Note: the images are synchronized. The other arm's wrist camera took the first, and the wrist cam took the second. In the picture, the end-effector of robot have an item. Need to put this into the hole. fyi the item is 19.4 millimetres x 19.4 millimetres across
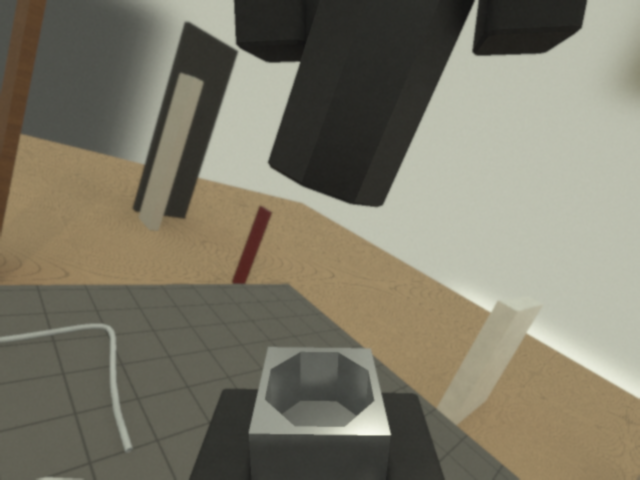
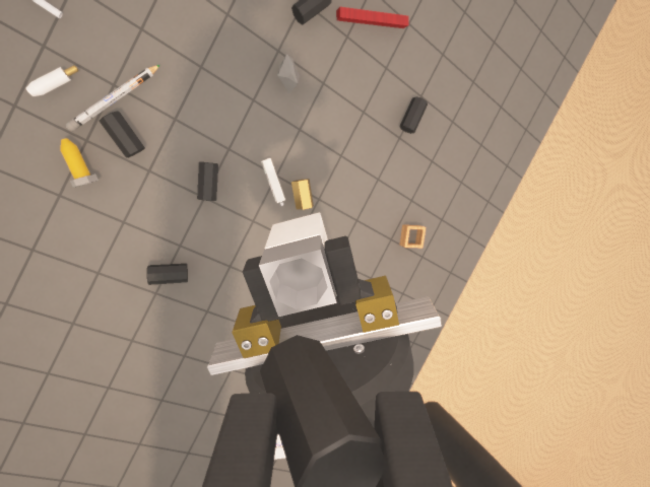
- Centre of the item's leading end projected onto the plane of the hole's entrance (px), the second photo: (300, 290)
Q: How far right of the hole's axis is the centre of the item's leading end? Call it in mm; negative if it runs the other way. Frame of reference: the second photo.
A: 1
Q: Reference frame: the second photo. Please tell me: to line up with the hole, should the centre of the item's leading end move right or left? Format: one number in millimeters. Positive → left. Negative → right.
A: 1
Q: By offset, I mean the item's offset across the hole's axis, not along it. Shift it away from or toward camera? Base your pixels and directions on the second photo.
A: Toward
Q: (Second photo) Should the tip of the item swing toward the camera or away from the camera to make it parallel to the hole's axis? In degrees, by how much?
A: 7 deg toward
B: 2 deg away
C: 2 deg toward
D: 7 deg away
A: A
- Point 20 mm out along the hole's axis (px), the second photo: (295, 311)
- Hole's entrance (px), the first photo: (319, 384)
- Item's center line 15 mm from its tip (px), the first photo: (359, 93)
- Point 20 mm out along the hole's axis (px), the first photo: (321, 301)
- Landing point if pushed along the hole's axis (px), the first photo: (319, 394)
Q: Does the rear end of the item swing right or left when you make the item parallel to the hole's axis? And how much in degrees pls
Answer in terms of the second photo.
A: 19 deg left
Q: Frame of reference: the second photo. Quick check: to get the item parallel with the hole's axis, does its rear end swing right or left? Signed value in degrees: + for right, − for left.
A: -19
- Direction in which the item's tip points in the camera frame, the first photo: [-0.35, 0.88, 0.31]
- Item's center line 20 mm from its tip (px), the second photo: (315, 411)
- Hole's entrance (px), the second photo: (298, 284)
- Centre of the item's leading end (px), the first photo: (324, 183)
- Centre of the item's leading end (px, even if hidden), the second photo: (294, 364)
